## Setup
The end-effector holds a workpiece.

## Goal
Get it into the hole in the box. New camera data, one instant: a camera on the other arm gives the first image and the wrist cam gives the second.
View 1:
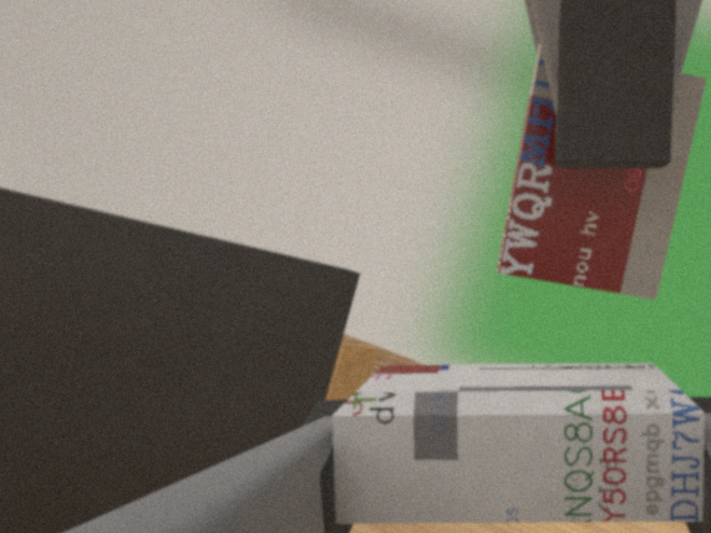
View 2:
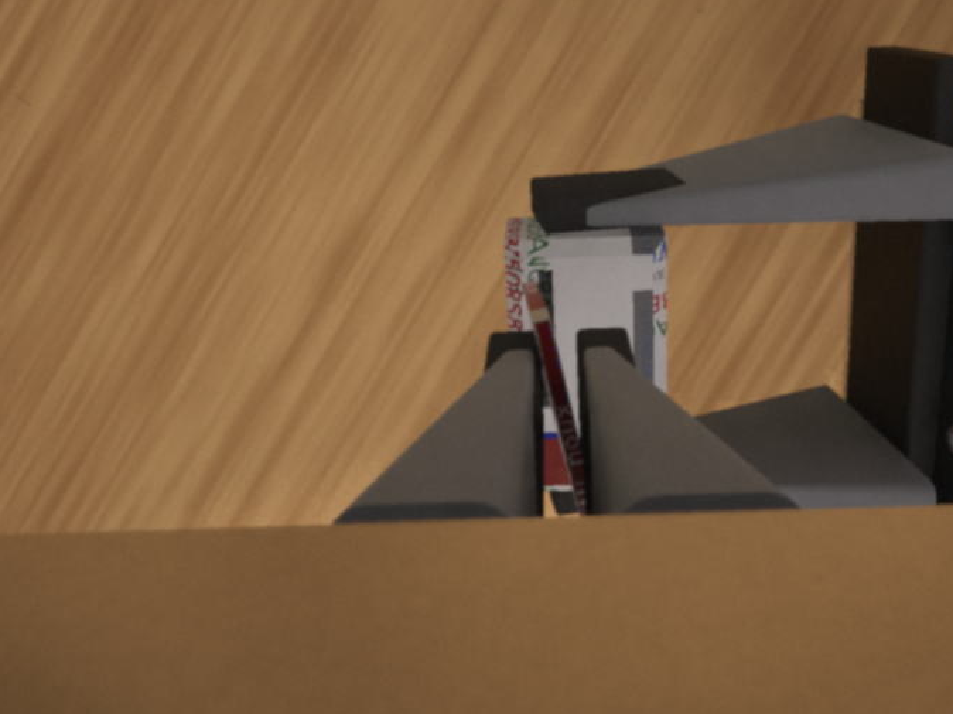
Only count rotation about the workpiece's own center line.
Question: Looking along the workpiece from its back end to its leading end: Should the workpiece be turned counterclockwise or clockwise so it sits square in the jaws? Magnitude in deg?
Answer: 11° clockwise
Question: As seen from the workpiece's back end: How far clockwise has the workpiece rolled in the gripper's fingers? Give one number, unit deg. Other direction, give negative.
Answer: -11
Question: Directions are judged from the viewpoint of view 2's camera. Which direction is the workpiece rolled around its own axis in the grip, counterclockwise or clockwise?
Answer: Counterclockwise
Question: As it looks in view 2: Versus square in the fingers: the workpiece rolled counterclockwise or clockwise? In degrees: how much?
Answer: 11° counterclockwise
